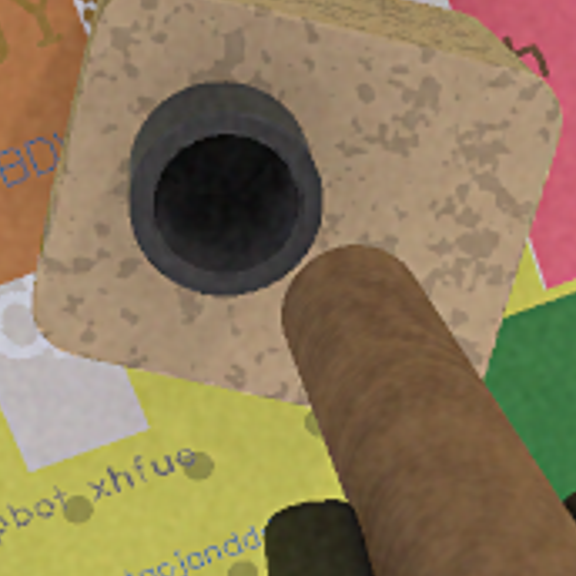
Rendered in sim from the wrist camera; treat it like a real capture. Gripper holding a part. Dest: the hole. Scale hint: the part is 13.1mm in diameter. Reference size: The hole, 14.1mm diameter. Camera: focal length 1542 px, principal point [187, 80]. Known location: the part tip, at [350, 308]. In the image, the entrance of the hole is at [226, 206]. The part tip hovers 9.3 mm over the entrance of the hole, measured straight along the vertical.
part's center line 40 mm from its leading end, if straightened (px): [430, 537]
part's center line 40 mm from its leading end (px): [461, 528]
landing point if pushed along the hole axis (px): [337, 271]

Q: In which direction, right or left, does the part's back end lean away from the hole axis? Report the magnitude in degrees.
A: right, 3°

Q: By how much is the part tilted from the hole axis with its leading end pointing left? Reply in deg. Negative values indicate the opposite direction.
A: +3

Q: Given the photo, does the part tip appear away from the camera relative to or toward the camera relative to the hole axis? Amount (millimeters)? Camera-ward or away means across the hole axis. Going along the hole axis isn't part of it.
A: away, 9.5 mm

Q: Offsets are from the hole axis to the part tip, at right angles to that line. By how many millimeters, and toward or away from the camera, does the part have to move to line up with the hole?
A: 9.5 mm toward the camera.
